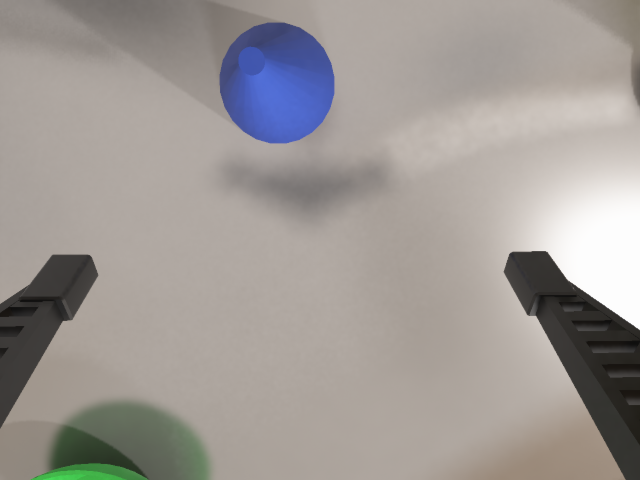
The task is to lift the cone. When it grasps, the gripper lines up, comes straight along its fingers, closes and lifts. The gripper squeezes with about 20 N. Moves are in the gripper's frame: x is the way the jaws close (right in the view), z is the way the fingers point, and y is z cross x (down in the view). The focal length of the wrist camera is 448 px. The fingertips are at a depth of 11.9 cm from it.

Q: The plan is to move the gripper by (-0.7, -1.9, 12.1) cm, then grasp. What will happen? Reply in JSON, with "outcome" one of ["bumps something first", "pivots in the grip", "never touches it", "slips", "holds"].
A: {"outcome": "holds"}

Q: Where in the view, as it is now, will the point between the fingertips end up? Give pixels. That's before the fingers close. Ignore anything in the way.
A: (288, 68)

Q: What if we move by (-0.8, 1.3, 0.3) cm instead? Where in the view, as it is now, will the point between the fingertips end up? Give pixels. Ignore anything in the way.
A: (274, 293)

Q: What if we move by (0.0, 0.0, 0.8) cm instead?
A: (303, 244)

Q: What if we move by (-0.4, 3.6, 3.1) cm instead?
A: (293, 287)

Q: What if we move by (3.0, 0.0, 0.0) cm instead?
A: (414, 262)

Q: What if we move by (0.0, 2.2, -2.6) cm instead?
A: (303, 397)

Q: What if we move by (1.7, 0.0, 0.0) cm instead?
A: (365, 263)

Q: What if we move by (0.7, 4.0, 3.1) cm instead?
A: (324, 294)

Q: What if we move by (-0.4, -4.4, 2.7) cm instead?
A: (284, 65)
